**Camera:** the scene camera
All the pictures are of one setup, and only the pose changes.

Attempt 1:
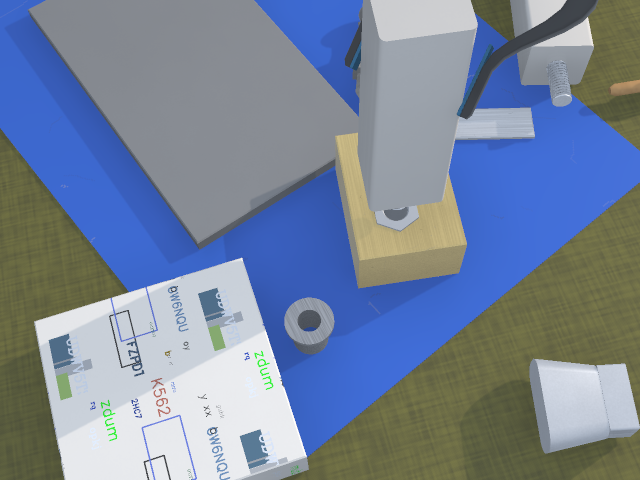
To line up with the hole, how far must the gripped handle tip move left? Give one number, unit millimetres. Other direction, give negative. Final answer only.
0
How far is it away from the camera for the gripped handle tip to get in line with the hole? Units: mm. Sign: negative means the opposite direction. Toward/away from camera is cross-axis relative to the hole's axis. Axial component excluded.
0
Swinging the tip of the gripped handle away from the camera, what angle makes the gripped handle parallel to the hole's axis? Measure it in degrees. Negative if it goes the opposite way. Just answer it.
0
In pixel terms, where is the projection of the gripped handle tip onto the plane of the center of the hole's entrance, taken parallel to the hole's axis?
(395, 208)
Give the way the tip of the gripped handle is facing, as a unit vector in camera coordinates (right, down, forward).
[0.02, 0.45, 0.89]

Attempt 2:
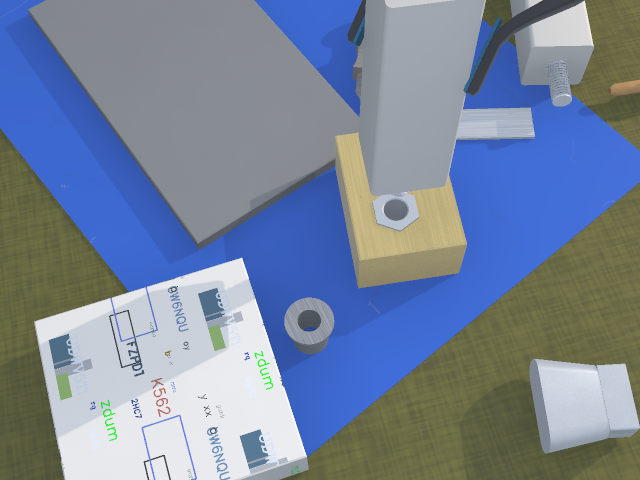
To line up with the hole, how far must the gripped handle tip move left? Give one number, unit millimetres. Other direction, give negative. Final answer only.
0
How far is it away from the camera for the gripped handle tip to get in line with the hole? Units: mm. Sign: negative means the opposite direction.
0
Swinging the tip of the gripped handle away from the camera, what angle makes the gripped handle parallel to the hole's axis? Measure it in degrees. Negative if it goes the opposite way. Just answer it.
1
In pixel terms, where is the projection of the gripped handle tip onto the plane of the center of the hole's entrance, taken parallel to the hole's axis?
(395, 208)
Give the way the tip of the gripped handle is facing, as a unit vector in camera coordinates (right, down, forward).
[0.01, 0.47, 0.88]

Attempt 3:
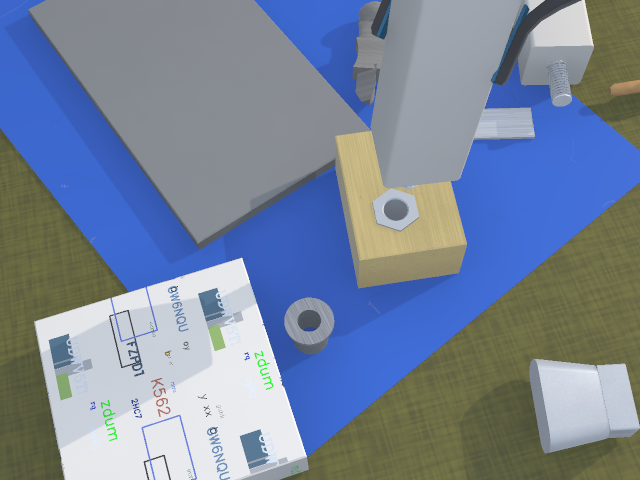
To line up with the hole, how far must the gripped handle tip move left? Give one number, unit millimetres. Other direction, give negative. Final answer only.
4
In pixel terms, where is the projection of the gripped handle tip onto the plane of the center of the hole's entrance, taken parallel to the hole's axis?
(403, 209)
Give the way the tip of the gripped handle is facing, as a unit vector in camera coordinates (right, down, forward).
[-0.04, 0.45, 0.89]

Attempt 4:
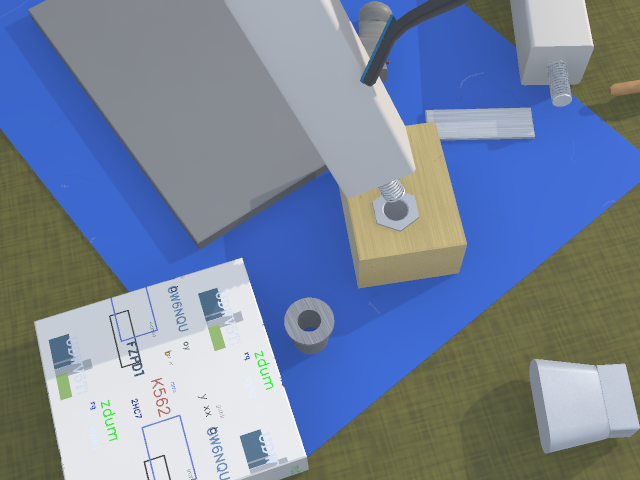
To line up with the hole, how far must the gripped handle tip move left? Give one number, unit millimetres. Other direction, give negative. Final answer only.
-1
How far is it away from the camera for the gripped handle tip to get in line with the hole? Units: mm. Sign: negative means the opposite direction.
-2
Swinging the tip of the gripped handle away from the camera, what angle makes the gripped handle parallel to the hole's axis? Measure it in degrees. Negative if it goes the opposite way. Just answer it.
11
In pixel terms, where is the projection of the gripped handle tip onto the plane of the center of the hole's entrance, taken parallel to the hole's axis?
(393, 205)
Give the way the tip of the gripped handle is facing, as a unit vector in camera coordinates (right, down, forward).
[0.42, 0.60, 0.68]

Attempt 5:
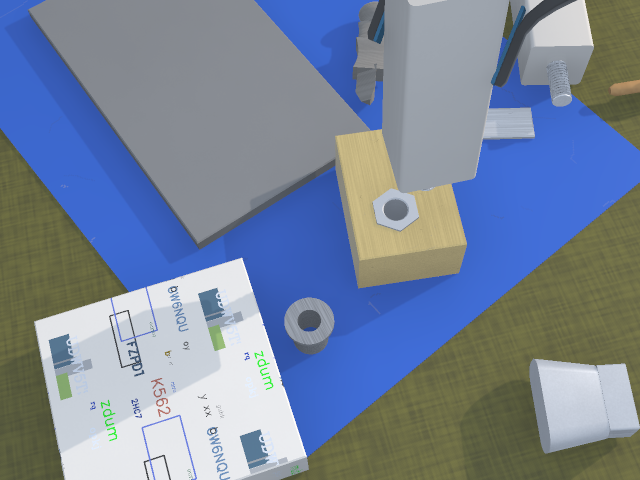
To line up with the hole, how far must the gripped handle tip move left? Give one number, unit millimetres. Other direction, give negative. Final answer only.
11
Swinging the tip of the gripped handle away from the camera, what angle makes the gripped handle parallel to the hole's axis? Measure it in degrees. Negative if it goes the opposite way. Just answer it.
-1
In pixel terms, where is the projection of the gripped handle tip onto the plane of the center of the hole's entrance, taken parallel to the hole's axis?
(420, 210)
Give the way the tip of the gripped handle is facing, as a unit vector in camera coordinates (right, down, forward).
[0.06, 0.45, 0.89]

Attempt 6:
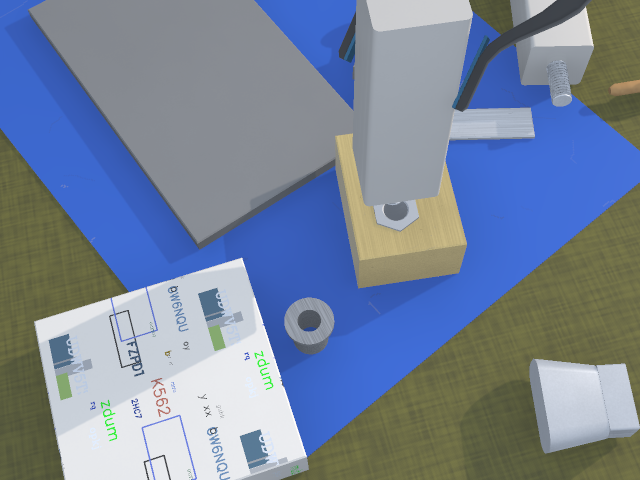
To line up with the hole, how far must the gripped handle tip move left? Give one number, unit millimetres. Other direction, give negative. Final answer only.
-2
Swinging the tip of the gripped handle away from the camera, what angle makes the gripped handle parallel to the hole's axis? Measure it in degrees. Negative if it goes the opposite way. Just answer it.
0
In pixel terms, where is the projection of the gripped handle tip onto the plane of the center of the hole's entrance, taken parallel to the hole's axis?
(391, 208)
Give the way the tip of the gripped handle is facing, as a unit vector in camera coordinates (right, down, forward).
[0.02, 0.45, 0.89]

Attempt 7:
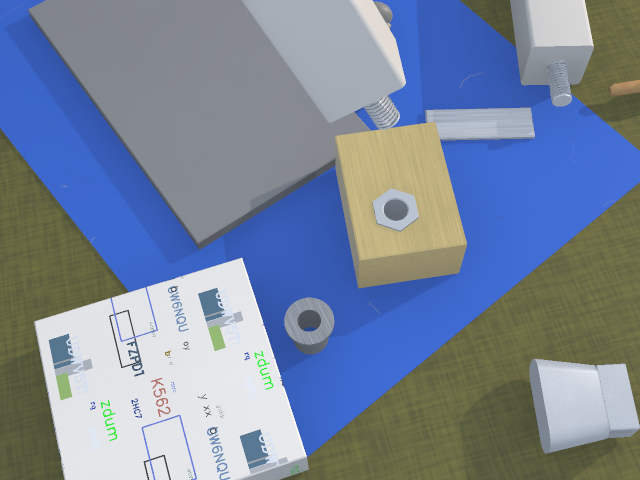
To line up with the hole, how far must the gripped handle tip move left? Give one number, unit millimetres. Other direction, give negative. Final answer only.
-6
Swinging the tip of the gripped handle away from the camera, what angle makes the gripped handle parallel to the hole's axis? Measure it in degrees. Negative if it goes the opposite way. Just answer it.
11
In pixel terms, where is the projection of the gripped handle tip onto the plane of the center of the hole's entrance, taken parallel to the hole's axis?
(381, 208)
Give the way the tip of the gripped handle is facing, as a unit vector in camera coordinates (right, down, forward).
[0.49, 0.58, 0.65]

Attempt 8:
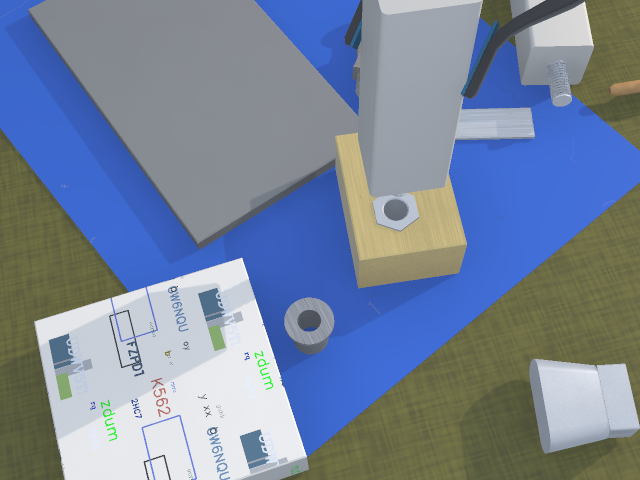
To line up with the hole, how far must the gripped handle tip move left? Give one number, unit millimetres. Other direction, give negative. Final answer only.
0
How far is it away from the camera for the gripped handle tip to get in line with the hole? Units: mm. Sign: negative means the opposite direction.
0
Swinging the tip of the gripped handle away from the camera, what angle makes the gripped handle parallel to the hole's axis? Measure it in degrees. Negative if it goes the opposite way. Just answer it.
0
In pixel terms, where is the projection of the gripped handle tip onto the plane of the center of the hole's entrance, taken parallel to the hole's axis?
(395, 209)
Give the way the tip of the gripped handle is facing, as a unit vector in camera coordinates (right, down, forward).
[0.02, 0.45, 0.89]
